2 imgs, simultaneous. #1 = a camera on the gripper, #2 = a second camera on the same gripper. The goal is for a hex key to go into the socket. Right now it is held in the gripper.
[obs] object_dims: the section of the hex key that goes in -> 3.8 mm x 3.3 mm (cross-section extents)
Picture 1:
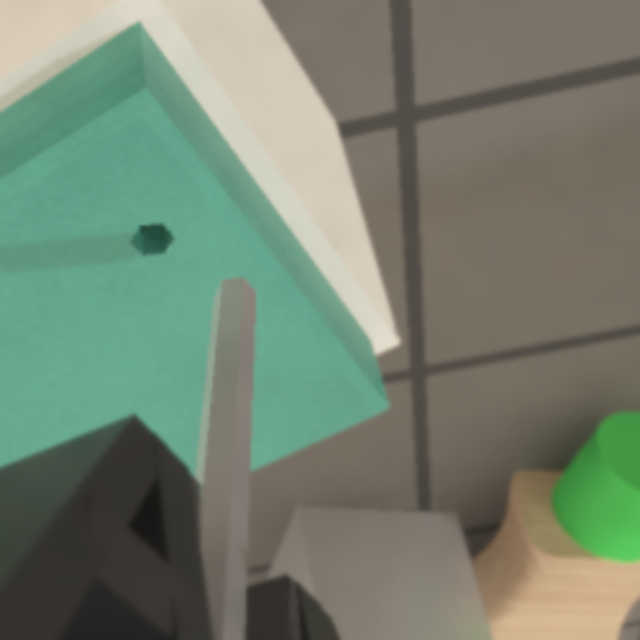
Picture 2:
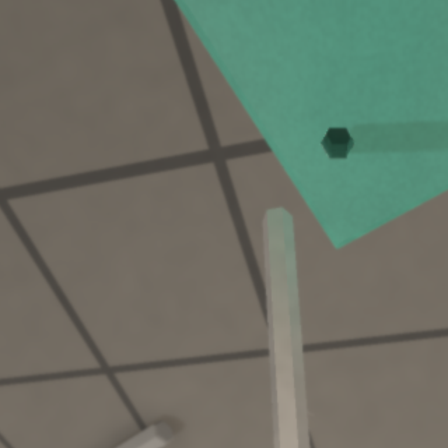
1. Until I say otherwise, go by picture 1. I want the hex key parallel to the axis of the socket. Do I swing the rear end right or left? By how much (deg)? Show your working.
Tip at (235, 293)
30 mm back along its center line: (221, 490)
If it were straight, that would be at (280, 573)
The difference has a component of 50.0 px left
At about 14.39 px/mm, that's 50.0 / 14.39 = 3.5 mm
Its rear end leans asin(3.5 / 30) = 7° that way, so its tip points right
Answer: 7° right

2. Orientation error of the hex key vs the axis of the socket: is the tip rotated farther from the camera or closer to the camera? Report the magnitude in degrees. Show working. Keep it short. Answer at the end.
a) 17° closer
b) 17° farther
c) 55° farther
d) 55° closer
Tip at (235, 293)
30 mm back along its center line: (221, 490)
If it were straight, that would be at (280, 573)
The difference has a component of 71.8 px closer to the camera
At about 8.31 px/mm, that's 71.8 / 8.31 = 8.6 mm
Its rear end leans asin(8.6 / 30) = 17° that way, so its tip points farther from the camera
Answer: b

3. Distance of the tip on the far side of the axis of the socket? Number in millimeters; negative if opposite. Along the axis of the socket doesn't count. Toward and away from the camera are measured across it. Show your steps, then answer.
Picture 1: tip at (235, 293), socket at (152, 240)
Picture 2: tip at (277, 217), socket at (337, 143)
Let g be the gap along the axis, d the offset away from picture 1's camera, and s the offset to the right in picture 1
s ≈ 7.1 mm
In picture 1 it looks 5.3 mm out along the axis: 0.63 g + 0.77 d - 0.04 s = 5.3
In picture 2 it looks 8.8 mm out along the axis: 0.39 g - 0.9 d + 0.2 s = 8.8
Solving: g = 12.3 mm, d = -2.8 mm
Answer: -2.8

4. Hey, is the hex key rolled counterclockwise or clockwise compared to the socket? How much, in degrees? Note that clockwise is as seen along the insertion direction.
6° counterclockwise
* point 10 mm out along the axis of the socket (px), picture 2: (333, 180)
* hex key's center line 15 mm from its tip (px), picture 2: (283, 316)
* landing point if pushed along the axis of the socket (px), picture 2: (287, 170)
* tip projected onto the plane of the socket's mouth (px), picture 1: (221, 207)
